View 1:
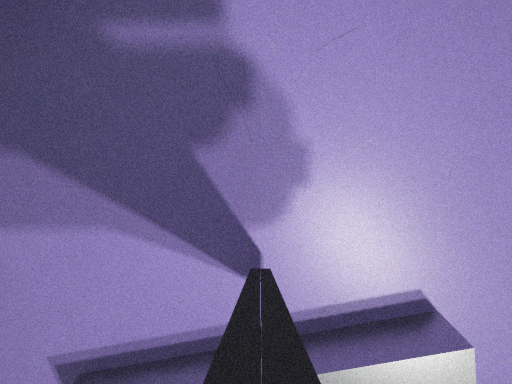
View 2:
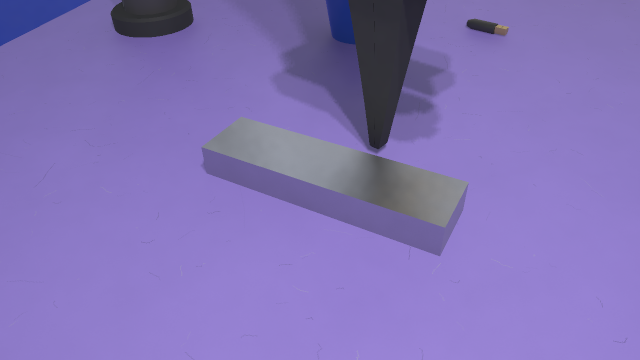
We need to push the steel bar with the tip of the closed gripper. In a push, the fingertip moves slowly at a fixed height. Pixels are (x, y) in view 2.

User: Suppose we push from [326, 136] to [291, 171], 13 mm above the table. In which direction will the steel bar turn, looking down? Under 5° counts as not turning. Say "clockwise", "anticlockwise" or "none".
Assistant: anticlockwise
